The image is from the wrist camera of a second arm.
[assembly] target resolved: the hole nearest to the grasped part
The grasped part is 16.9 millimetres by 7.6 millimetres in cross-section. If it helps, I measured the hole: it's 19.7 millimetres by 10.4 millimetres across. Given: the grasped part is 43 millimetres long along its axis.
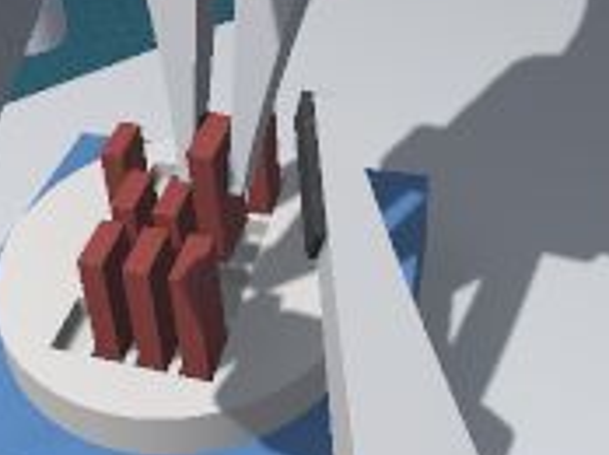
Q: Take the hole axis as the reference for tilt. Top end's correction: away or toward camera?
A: away
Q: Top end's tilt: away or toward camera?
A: toward
